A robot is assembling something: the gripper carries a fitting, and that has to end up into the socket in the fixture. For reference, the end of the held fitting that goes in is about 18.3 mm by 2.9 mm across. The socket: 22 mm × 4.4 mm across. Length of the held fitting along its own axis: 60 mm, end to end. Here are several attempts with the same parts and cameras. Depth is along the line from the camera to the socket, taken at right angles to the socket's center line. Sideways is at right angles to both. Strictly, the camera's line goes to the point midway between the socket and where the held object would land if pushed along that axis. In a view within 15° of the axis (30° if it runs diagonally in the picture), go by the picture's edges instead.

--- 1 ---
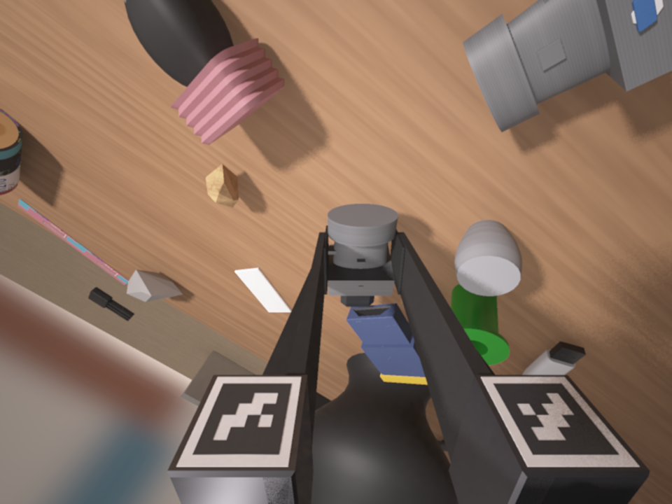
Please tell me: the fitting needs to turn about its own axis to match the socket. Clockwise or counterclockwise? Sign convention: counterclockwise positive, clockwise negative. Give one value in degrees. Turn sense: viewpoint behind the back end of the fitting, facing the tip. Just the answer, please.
-19
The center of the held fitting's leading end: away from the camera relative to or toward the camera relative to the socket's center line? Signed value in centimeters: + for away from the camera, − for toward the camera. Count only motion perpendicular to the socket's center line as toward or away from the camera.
+0.32
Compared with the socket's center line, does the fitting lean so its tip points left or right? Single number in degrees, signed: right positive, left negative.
-23
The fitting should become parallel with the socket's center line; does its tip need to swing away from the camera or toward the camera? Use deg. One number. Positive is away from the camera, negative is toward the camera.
-20
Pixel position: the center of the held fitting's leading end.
(357,305)

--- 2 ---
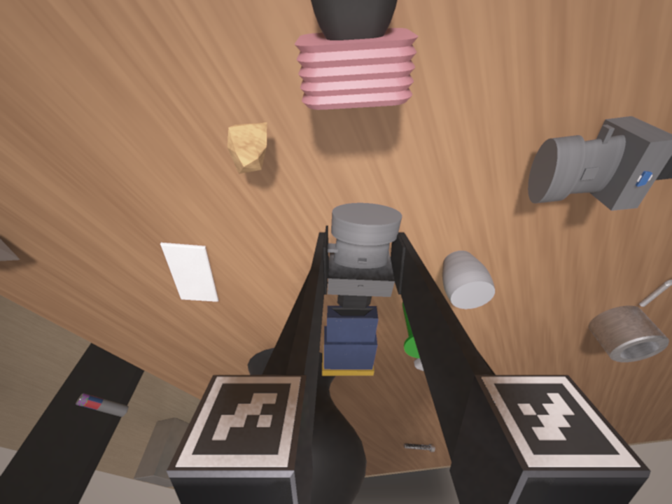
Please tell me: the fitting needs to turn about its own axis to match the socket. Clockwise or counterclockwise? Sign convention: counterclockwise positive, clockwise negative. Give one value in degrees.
+1
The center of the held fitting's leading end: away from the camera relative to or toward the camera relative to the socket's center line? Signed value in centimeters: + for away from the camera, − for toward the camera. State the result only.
-0.39
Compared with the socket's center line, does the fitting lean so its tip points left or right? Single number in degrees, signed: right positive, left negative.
-2
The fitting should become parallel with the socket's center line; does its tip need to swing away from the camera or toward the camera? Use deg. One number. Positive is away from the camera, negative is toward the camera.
+1
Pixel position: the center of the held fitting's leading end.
(353,306)

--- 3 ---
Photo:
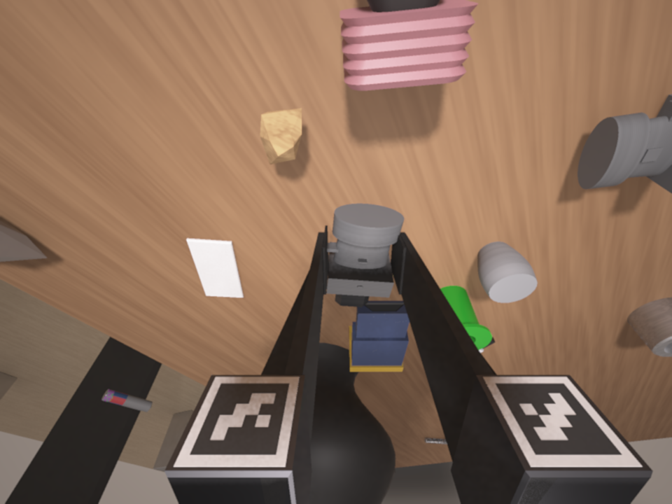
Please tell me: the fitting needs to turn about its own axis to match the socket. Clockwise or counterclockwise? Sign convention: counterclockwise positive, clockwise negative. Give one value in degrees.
0
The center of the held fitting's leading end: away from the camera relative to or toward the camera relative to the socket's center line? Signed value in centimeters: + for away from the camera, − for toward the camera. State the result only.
-0.31
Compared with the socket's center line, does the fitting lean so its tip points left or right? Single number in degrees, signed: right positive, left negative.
-6
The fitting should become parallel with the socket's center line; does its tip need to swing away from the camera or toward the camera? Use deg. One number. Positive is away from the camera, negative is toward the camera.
+1
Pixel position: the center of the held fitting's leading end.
(351,304)

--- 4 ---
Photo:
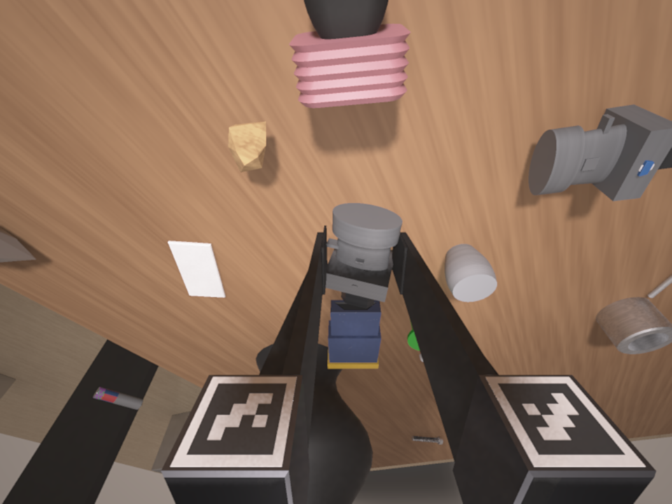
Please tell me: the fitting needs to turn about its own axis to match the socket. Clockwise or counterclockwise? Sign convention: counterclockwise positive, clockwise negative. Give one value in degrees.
+16
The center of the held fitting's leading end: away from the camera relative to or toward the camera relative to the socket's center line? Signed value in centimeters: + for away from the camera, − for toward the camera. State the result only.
-0.57
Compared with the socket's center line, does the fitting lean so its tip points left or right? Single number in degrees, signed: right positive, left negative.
-2
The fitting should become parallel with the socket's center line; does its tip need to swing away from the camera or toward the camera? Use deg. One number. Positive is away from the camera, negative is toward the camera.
-1
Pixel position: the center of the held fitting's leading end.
(356,303)

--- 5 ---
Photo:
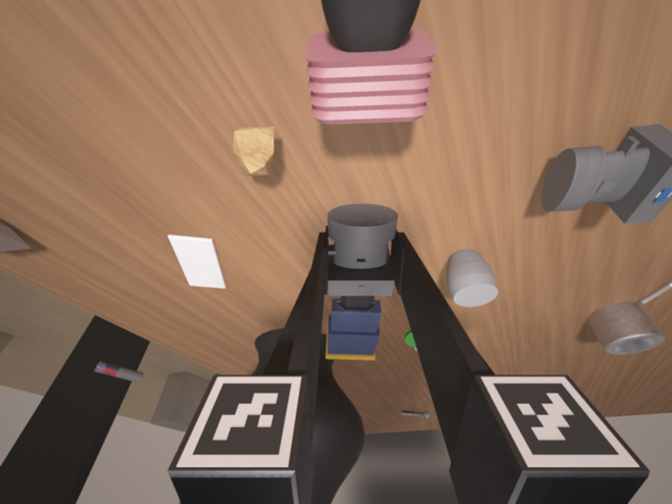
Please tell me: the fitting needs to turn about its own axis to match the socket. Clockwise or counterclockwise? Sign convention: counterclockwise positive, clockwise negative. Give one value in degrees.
-1
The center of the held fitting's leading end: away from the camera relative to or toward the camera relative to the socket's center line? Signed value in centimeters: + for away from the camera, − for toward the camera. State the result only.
-0.66
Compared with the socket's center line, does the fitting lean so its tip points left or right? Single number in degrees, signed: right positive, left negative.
+3
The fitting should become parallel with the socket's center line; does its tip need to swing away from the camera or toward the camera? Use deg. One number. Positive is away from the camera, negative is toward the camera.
+6
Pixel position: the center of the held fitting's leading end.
(357,305)

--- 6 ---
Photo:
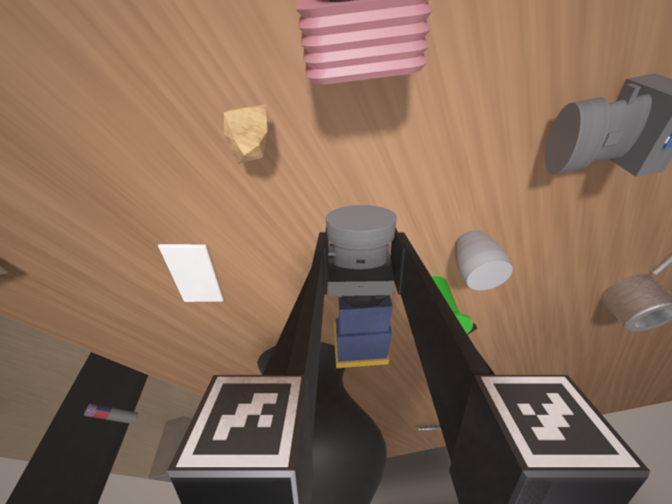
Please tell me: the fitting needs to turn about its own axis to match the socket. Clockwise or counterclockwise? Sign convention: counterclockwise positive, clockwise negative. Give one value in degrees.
+4
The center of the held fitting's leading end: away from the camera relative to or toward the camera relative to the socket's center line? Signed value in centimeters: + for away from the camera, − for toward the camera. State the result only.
-0.07
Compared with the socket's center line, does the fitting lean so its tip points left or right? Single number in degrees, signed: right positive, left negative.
+1
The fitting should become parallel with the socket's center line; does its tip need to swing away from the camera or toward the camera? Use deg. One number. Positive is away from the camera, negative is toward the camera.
-2
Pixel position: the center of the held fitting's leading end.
(358,302)

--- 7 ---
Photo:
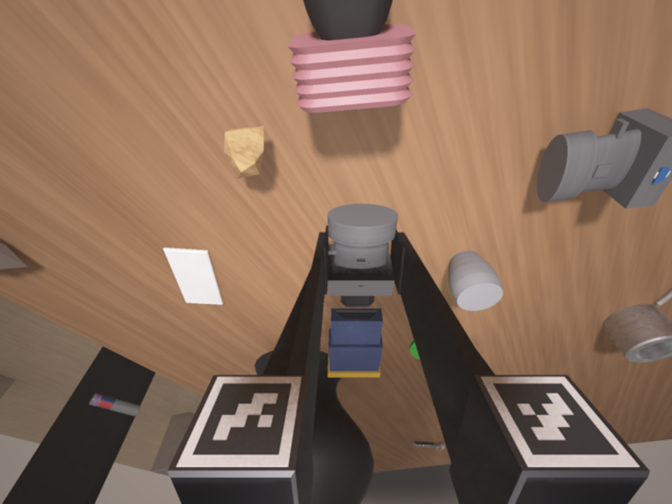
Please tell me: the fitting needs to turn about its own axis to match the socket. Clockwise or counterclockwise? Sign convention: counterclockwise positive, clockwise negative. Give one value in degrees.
0
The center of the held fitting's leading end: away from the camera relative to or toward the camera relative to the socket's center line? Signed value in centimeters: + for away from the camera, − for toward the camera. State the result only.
0.00
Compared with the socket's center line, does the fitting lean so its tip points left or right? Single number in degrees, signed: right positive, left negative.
0
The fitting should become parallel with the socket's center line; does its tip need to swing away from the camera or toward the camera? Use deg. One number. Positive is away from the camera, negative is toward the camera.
0
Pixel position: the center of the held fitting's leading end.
(357,305)

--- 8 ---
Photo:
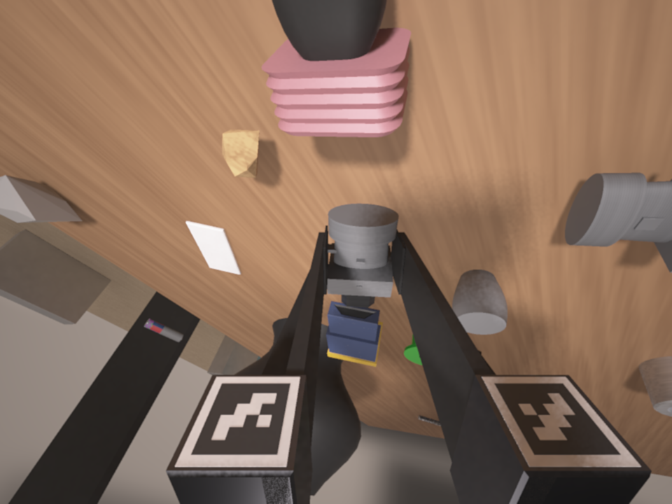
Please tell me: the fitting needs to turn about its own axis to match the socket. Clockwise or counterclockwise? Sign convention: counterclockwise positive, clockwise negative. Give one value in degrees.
-9
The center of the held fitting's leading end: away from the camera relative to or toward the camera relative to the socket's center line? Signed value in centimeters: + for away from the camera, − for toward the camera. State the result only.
-0.07
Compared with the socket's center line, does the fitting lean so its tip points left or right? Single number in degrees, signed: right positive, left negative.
-2
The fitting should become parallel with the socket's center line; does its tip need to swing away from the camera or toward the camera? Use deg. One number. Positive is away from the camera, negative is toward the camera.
+9
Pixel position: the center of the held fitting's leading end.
(357,305)
